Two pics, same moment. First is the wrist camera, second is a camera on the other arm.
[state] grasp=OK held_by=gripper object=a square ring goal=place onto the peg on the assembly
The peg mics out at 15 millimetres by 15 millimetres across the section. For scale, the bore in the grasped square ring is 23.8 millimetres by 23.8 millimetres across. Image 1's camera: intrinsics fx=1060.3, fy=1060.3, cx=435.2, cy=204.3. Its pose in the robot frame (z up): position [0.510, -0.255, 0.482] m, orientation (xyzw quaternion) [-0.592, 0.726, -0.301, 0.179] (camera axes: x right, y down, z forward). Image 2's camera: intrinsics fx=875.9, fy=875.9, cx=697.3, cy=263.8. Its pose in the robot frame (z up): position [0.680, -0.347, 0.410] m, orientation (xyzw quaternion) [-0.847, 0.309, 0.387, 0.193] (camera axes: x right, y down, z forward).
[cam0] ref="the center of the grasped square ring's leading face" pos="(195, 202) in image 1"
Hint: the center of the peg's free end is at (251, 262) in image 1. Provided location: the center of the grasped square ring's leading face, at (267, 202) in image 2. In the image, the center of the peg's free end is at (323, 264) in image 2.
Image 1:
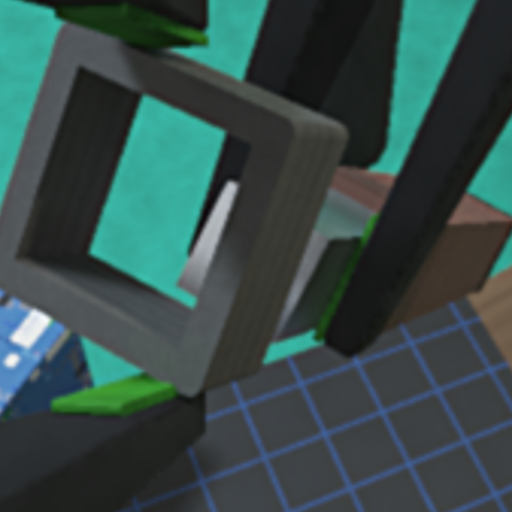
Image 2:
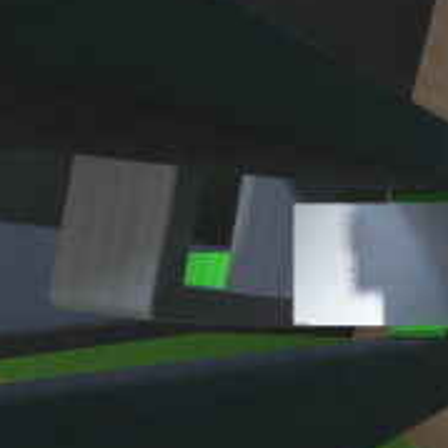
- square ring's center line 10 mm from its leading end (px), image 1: (145, 204)
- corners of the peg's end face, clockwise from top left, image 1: (228, 181), (329, 238), (274, 344), (175, 285)
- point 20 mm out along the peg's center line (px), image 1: (181, 271)
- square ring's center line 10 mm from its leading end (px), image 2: (198, 194)
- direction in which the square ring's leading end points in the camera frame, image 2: [0.98, 0.12, -0.17]
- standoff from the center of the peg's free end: 5 mm
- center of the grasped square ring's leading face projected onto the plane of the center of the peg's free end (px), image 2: (307, 202)
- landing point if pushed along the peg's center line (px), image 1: (213, 203)
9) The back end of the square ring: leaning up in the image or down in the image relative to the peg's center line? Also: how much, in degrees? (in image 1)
down, 1°
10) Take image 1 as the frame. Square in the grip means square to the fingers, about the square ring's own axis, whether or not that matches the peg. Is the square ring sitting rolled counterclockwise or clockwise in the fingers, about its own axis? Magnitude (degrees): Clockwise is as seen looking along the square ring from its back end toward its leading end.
clockwise, 23°
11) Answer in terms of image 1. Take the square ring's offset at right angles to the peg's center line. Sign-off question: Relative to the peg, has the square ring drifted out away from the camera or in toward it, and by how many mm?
Out away from the camera, 5 mm
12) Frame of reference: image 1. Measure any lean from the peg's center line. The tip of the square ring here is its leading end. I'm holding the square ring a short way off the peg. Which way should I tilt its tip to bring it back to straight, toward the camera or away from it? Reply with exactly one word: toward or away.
away
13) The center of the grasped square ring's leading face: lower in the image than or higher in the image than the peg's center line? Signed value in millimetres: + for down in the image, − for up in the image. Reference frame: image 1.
-8
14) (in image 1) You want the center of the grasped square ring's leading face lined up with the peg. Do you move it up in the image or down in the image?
down
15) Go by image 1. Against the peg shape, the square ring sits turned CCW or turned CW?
CCW
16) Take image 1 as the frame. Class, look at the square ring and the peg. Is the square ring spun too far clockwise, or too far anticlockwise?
anticlockwise
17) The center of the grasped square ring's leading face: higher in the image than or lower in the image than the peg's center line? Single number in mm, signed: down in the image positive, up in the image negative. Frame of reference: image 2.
-8
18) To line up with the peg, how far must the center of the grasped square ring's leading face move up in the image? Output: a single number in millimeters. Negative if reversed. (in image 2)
-8
